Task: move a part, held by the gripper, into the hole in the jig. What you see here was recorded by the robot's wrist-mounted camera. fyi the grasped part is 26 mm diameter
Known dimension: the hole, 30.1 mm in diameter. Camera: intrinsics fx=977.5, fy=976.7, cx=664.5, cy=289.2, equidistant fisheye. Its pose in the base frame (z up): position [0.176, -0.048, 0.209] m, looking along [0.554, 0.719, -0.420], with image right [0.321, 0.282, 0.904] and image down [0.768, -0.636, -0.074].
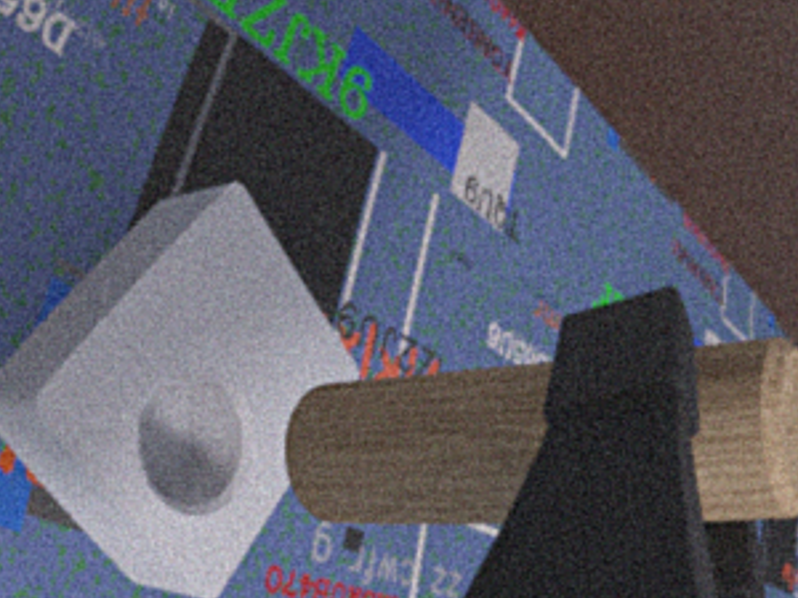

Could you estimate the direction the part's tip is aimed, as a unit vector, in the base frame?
[0.02, -0.06, -1.00]
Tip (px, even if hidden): (326, 453)

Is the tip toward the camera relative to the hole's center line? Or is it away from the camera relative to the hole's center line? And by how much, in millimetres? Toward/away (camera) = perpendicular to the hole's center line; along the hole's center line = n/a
Toward, 6 mm

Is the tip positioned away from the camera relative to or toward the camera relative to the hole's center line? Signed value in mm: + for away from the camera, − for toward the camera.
-6
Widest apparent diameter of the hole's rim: 134 px
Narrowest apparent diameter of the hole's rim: 103 px
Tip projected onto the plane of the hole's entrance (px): (175, 445)

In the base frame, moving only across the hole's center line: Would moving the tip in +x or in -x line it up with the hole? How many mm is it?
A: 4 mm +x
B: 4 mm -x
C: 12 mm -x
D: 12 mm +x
A
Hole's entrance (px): (198, 439)
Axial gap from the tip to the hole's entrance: 48 mm
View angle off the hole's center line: 37.5 degrees
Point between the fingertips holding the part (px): (664, 428)

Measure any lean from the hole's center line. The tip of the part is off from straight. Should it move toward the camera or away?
away

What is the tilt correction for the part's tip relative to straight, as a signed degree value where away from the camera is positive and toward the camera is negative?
+1.5°

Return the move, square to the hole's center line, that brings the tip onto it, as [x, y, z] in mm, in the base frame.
[3.6, 5.3, 0.0]

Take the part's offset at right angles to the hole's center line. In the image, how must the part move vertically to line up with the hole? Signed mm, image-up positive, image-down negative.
+2 mm

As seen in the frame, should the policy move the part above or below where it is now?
Above

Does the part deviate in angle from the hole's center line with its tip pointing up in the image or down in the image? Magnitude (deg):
Down, 3.0 degrees
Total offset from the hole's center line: 6 mm
